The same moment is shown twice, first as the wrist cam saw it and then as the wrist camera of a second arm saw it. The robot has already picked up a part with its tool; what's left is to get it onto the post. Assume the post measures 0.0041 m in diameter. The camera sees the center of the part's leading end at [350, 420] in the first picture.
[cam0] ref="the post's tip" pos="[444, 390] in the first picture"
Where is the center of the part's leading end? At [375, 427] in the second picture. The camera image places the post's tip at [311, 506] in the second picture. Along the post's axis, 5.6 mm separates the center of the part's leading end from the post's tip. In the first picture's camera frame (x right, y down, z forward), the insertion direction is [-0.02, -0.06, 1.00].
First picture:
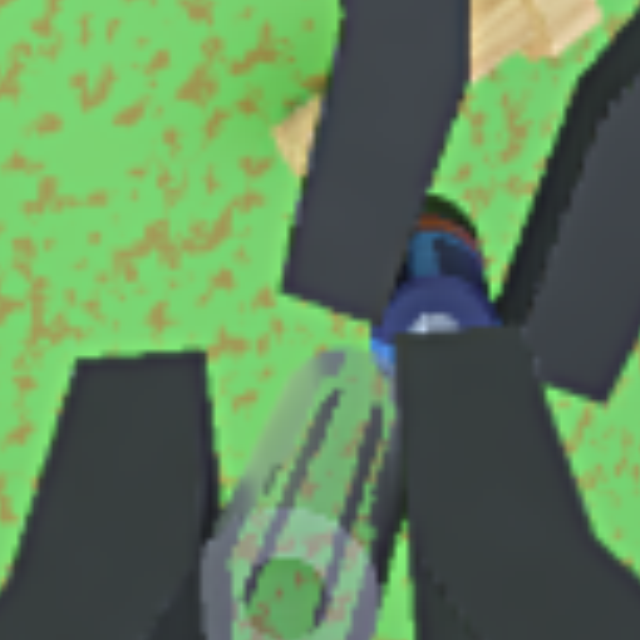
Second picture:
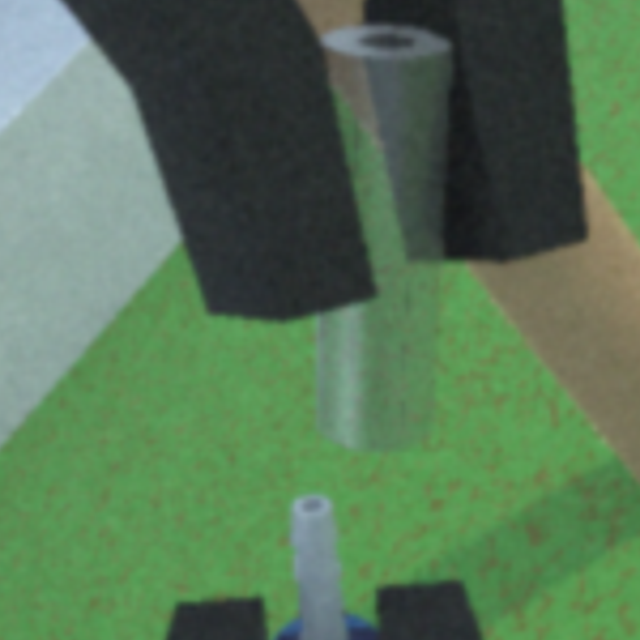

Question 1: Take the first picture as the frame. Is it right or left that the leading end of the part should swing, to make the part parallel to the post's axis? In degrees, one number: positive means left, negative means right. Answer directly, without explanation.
+6

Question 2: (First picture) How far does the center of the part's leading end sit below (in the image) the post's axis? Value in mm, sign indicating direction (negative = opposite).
+0.5

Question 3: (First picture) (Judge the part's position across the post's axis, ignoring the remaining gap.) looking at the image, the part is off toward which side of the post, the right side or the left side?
the left side

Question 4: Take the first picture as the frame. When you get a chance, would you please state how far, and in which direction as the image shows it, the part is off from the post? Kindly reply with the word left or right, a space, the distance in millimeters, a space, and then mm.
left 6.3 mm
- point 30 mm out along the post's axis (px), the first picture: [466, 532]
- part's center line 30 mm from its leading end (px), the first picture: [291, 582]
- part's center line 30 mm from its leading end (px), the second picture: [385, 74]
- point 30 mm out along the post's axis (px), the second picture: [278, 168]
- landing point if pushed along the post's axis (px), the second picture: [379, 484]
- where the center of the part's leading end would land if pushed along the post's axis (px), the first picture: [349, 397]

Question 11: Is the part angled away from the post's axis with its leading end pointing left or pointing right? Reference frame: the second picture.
left

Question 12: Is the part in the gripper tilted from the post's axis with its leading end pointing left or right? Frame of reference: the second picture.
left

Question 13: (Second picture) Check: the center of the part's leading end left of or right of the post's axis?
right

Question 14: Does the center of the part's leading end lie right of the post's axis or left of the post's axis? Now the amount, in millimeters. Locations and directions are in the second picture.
right, 5.9 mm
